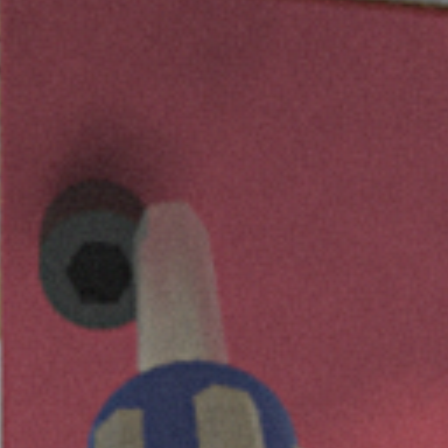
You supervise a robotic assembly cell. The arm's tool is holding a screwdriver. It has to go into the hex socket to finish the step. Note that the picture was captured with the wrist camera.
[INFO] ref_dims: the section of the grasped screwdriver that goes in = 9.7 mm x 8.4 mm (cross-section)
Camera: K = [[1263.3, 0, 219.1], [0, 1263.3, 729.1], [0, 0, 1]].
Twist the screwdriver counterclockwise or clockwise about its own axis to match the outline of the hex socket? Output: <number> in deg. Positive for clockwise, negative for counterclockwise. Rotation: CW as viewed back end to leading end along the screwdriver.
12
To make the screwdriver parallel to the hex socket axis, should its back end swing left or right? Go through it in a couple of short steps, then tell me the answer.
Leading end at (170,233)
50 mm back along its center line: (189,424)
If it were straight, that would be at (203,414)
The difference has a component of 15.0 px left
At about 9.88 px/mm, that's 15.0 / 9.88 = 1.5 mm
Its back end leans asin(1.5 / 50) = 2° that way, so its leading end points right
=> right
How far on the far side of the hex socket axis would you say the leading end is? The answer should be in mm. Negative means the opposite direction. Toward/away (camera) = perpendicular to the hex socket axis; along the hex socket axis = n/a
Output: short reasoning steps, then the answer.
Leading end at (170,233), hex socket at (100,273)
Gap along the axis ≈ 7.2 mm
Pushed straight in, it lands at (167,214)
Its miss has a component of 51.1 px to the near side
Scale that way ≈ 7.37 px/mm
Offset = 51.1 / 7.37 = 6.9 mm
=> -6.9
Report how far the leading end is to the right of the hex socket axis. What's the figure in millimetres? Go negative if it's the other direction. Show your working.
Leading end at (170,233), hex socket at (100,273)
Gap along the axis ≈ 7.2 mm
Pushed straight in, it lands at (167,214)
Its miss has a component of 73.4 px right
Scale that way ≈ 7.33 px/mm
Offset = 73.4 / 7.33 = 10.0 mm
=> 10.0
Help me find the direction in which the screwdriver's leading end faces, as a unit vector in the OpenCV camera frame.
[-0.07, -0.68, 0.73]
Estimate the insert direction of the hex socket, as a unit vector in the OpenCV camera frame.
[-0.09, -0.66, 0.75]
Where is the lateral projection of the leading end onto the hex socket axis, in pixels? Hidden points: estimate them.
(101,294)
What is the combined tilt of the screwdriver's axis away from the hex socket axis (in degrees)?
2 deg
